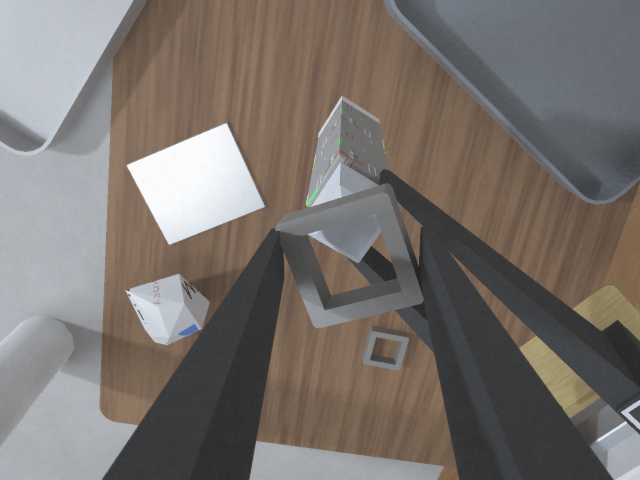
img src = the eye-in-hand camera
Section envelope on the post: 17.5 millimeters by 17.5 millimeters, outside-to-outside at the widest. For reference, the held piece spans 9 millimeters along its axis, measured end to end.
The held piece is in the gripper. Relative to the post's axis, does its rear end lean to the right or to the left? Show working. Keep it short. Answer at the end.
Leading end at (354, 251)
10 mm back along its center line: (348, 265)
If it were straight, that would be at (354, 268)
The difference has a component of 6.0 px to the left
At about 3.98 px/mm, that's 6.0 / 3.98 = 1.5 mm
Its rear end leans asin(1.5 / 10) = 9° that way, so its leading end points to the right
Final answer: left
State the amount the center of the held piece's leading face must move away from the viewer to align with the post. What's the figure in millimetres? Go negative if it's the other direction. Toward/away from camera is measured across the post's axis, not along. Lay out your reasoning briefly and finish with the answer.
Leading end at (354, 251), post at (349, 228)
Gap along the axis ≈ 9.2 mm
Pushed straight on, it lands at (353, 237)
Its miss has a component of 9.2 px away from the viewer
Scale that way ≈ 3.26 px/mm
Offset = 9.2 / 3.26 = 2.8 mm
Final answer: -2.8
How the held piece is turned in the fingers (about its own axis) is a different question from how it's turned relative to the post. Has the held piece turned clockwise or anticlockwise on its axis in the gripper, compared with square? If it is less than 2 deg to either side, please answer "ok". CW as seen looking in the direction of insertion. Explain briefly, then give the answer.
Across its leading end, its midline runs from (302, 265) to (408, 236)
Square in the fingers, that would run from (299, 248) to (411, 253)
So it's rolled about 19° anticlockwise
Final answer: anticlockwise
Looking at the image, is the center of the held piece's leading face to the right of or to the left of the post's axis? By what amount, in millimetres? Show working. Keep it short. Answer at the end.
Leading end at (354, 251), post at (349, 228)
Gap along the axis ≈ 9.2 mm
Pushed straight on, it lands at (353, 237)
Its miss has a component of 4.4 px to the right
Scale that way ≈ 3.56 px/mm
Offset = 4.4 / 3.56 = 1.2 mm
Final answer: right, 1.2 mm
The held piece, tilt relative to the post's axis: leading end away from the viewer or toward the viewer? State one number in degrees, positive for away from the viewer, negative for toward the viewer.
5
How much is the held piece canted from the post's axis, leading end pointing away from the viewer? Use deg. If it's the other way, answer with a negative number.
5
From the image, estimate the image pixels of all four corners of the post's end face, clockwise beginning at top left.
(341, 196), (383, 221), (356, 258), (316, 234)
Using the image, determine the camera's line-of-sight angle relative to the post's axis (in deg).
23 deg
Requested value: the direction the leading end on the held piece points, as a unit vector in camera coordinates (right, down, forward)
[0.20, -0.33, 0.92]
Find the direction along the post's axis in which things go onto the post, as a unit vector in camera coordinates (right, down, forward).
[0.04, -0.41, 0.91]
